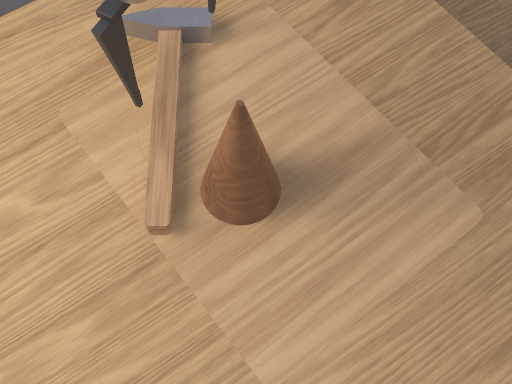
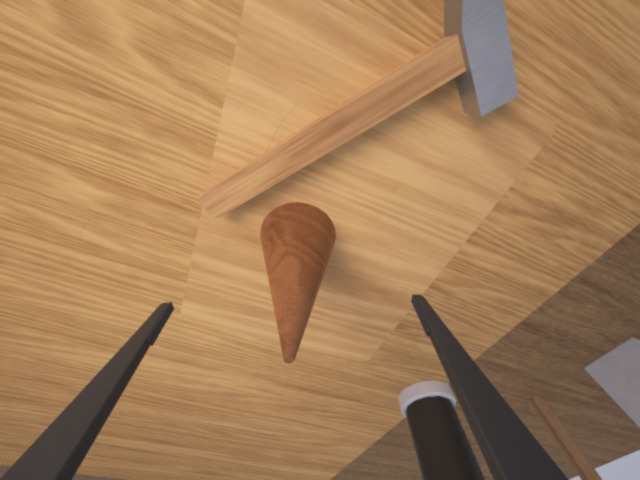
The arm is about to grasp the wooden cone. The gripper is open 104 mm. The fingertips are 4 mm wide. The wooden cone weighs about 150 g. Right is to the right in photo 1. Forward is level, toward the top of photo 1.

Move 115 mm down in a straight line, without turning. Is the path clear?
Yes
